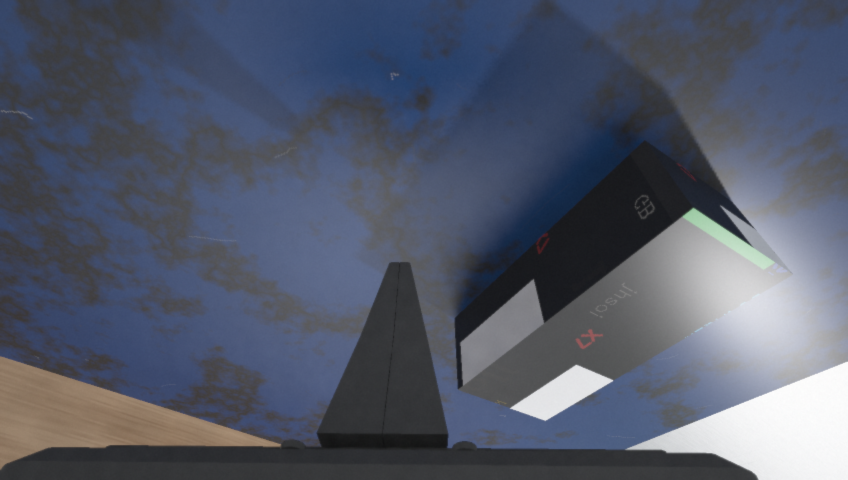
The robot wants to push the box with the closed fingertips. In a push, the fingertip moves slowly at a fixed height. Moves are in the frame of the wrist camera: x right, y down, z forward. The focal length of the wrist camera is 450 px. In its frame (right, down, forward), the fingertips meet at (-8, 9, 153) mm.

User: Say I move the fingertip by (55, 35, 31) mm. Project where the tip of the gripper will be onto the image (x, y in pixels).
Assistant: (538, 348)

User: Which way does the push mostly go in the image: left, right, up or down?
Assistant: right

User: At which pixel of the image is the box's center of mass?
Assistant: (587, 301)

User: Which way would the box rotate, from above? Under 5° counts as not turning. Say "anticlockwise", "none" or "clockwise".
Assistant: anticlockwise

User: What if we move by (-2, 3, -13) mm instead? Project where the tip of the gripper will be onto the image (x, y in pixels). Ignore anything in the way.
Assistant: (390, 277)
